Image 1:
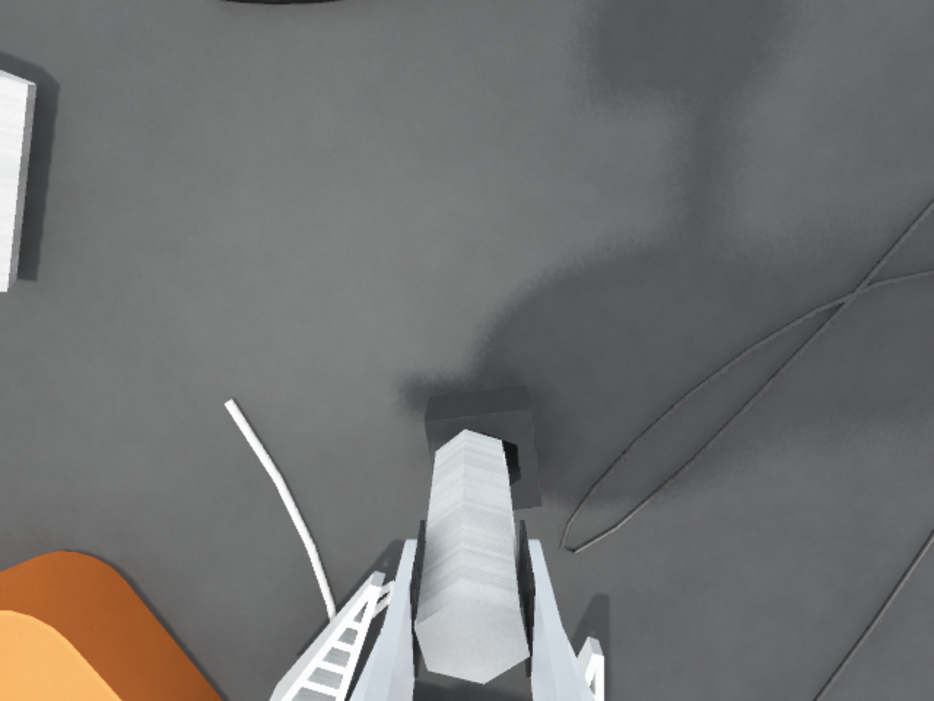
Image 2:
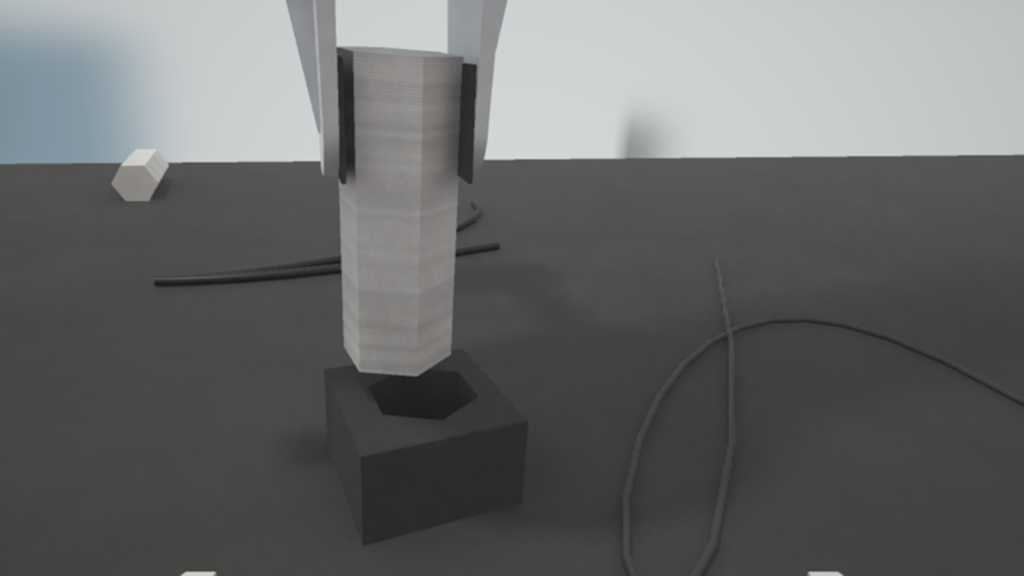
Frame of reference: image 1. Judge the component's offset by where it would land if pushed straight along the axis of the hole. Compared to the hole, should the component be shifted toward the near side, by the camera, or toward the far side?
Toward the far side, 6.3 mm.

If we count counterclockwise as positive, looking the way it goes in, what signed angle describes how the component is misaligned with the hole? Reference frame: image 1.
3°

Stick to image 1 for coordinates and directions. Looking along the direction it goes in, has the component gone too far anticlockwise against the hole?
Yes

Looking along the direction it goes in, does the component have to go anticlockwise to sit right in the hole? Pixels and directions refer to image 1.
No

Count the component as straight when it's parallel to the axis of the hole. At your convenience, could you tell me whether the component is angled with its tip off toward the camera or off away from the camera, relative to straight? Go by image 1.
Toward

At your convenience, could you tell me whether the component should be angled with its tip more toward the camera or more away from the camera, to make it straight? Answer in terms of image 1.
Away

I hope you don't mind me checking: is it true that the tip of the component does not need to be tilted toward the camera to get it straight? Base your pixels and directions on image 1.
Yes

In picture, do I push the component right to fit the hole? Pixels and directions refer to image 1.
Yes
